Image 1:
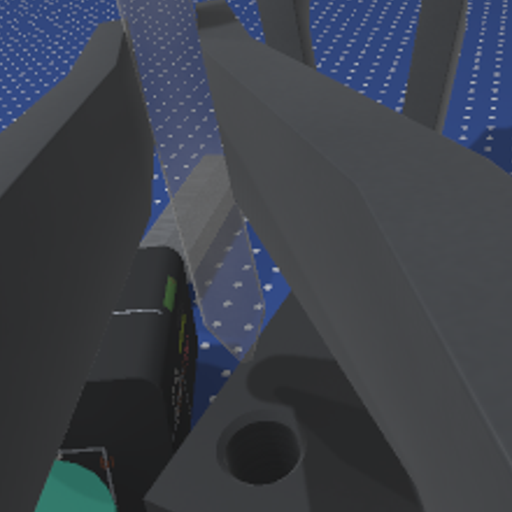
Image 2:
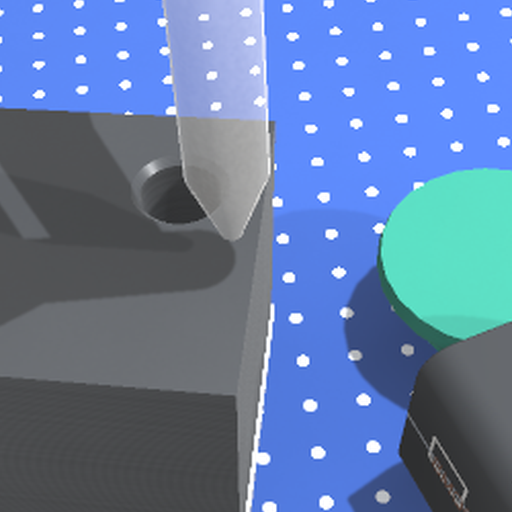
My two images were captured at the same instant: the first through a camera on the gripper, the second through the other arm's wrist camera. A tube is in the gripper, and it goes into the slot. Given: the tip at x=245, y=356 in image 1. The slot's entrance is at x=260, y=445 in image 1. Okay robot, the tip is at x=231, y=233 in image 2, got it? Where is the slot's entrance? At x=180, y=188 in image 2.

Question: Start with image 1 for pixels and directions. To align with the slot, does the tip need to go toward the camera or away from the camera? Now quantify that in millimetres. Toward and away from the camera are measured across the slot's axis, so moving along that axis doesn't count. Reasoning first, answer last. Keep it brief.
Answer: Image 1: tip at x=245, y=356, slot at x=260, y=445
Image 2: tip at x=231, y=233, slot at x=180, y=188
Let g be the gap along the axis, d the offset away from image 1's camera, and s the offset to the right in image 1
s ≈ 0.9 mm
In image 1 it looks 13.8 mm out along the axis: 0.72 g + 0.69 d = 13.8
In image 2 it looks -6.7 mm out along the axis: 0.74 g - 0.6 d - 0.32 s = -6.7
Solving: g = 4.1 mm, d = 15.7 mm
So: toward, 15.7 mm

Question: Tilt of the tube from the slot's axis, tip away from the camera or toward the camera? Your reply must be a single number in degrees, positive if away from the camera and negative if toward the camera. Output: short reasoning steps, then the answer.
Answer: Tip at x=245, y=356
50 mm back along its center line: x=184, y=120
If it were straight, that would be at x=185, y=103
The difference has a component of 14.0 px toward the camera
At about 2.56 px/mm, that's 14.0 / 2.56 = 5.5 mm
Its back end leans asin(5.5 / 50) = 6° that way, so its tip points away from the camera
So: +6
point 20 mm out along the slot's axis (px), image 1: x=236, y=340
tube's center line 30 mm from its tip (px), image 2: x=215, y=29
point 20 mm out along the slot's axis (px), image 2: x=171, y=74
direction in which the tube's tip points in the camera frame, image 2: [0.10, 0.64, 0.76]
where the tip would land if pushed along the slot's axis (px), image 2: x=232, y=254
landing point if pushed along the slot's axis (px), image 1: x=249, y=375

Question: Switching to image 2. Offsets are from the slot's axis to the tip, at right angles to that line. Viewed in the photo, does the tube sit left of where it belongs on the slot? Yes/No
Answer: No

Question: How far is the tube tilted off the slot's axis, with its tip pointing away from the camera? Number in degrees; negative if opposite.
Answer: -6

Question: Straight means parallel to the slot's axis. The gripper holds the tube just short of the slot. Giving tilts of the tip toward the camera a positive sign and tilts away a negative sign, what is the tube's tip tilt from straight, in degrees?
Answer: +6°

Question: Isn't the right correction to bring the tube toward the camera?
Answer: No

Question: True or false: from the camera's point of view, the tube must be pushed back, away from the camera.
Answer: True
